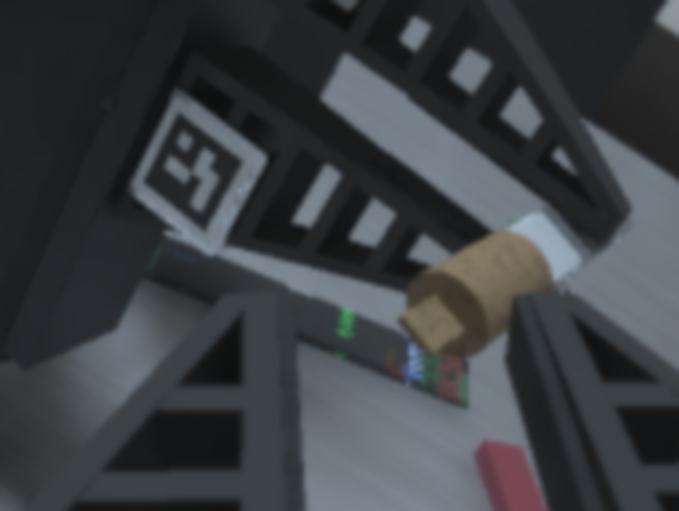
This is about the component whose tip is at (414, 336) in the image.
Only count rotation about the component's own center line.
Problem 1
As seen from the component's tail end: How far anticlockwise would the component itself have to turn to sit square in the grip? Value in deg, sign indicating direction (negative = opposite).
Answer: -12
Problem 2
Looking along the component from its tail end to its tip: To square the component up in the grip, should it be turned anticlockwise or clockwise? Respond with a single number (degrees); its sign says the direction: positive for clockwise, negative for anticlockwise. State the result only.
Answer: 12
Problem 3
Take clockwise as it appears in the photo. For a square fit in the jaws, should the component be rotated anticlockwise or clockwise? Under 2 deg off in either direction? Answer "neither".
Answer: Anticlockwise
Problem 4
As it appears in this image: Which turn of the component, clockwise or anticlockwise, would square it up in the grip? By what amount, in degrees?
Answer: 12 deg anticlockwise
